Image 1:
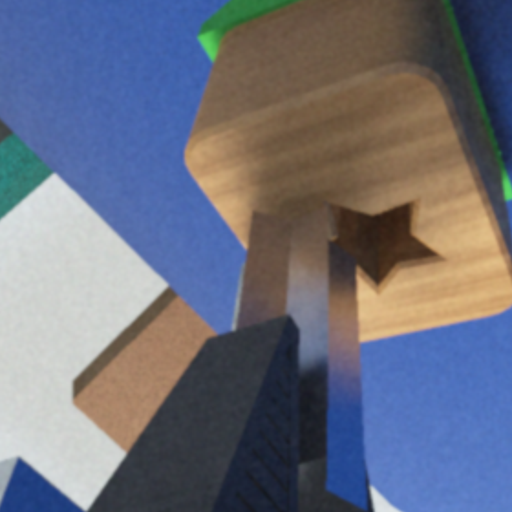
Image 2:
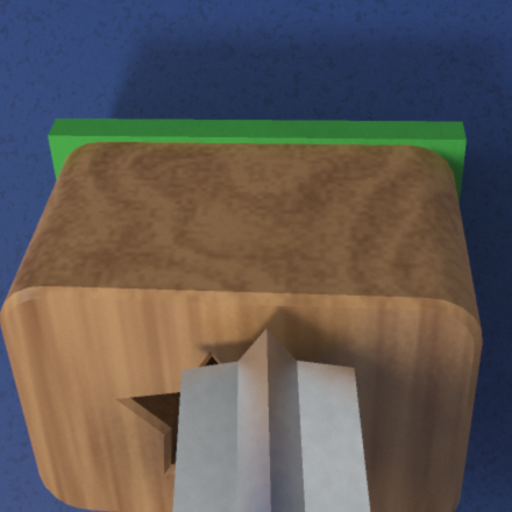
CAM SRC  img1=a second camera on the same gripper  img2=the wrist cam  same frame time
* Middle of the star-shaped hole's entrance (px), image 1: (374, 245)
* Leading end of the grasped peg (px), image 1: (296, 248)
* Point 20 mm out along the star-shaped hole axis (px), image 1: (372, 324)
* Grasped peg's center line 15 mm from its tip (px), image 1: (293, 300)
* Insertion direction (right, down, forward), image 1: [0.08, -0.73, 0.68]
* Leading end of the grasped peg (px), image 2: (268, 385)
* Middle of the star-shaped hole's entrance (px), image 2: (216, 425)
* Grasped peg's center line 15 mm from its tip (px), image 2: (270, 485)
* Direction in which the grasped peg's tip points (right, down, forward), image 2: [0.02, -0.64, 0.77]
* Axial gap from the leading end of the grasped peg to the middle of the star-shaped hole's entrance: 3.7 mm
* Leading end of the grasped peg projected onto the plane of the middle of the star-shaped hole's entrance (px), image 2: (269, 365)
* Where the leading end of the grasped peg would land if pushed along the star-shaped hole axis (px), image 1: (297, 234)
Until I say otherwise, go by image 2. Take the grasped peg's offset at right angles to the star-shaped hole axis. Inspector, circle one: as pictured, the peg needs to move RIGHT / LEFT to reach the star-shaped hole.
Left
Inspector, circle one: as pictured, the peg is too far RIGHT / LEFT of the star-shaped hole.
Right
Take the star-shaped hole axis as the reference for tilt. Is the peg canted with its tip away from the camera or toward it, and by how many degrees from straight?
Tip toward the camera, 5°
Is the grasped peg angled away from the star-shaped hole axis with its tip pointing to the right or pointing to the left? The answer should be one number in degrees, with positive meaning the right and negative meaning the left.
-5
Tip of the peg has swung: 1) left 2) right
1
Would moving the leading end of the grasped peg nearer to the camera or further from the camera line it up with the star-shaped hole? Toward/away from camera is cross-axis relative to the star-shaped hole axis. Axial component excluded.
Further
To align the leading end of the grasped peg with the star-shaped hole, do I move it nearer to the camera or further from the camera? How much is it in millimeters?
Further, 14.2 mm
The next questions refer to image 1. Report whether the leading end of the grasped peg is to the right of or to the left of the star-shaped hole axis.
Left
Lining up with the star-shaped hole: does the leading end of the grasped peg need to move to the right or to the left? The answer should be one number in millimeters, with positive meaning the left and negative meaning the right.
-15.6
